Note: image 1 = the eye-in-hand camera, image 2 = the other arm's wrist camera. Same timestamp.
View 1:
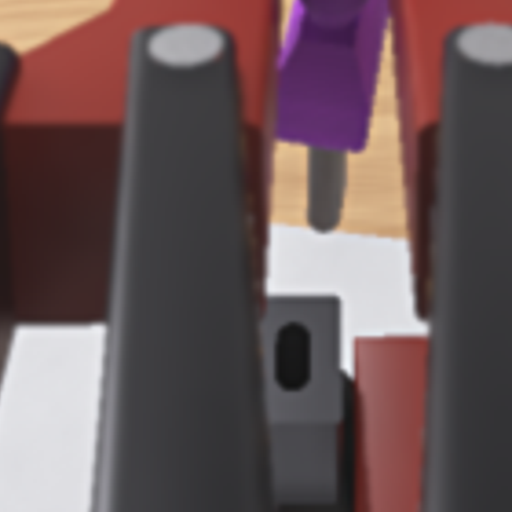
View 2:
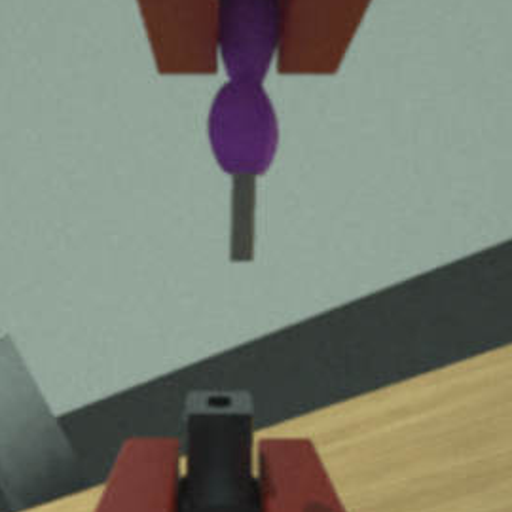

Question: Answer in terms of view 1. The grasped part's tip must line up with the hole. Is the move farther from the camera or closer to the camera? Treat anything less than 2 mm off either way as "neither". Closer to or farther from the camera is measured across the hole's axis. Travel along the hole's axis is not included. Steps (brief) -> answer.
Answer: View 1: leading end at [326, 202], hole at [292, 356]
View 2: leading end at [241, 260], hole at [219, 401]
Let g be the gap along the axis, d the offset away from view 1's camera, and s the offset to the right in view 1
s ≈ 3.7 mm
In view 1 it looks 13.8 mm out along the axis: 0.55 g + 0.84 d - 0.02 s = 13.8
In view 2 it looks 22.9 mm out along the axis: 0.97 g + 0.24 d + 0.01 s = 22.9
Solving: g = 23.3 mm, d = 1.3 mm
Final answer: neither
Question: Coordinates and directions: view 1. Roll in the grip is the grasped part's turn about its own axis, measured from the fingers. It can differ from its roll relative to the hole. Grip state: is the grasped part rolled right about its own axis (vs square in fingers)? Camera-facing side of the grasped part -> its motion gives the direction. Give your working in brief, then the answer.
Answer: Across its leading end, its midline runs from [309, 200] to [343, 205]
Square in the fingers, that would run from [309, 202] to [343, 202]
So it's rolled about 9° left
Final answer: No
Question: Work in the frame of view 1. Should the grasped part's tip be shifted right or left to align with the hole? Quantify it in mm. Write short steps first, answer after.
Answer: Leading end at [326, 202], hole at [292, 356]
Gap along the axis ≈ 23.2 mm
Pushed straight in, it lands at [326, 343]
Its miss has a component of 33.5 px right
Scale that way ≈ 9.07 px/mm
Offset = 33.5 / 9.07 = 3.7 mm
Final answer: Left, 3.7 mm
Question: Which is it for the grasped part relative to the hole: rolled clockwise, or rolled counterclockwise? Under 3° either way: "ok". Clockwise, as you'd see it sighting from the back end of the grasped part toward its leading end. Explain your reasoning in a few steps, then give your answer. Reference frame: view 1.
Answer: Across its leading end, its midline runs from [309, 200] to [343, 205]
Matched to the hole, that would run from [309, 202] to [343, 202]
So it's rolled about 9° clockwise
Final answer: Clockwise
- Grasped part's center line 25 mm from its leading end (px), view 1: [332, 27]
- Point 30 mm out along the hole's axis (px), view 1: [289, 169]
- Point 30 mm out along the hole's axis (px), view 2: [219, 218]
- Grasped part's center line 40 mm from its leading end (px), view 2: [248, 3]
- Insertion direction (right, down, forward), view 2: [0.00, 0.99, 0.13]
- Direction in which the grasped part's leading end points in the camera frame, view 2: [-0.02, 0.99, 0.14]
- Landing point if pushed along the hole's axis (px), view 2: [241, 399]
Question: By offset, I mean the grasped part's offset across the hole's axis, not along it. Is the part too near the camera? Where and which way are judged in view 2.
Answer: No
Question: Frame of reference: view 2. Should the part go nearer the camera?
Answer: Yes
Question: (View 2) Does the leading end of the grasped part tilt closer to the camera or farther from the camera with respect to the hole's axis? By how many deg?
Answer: Farther, 1°
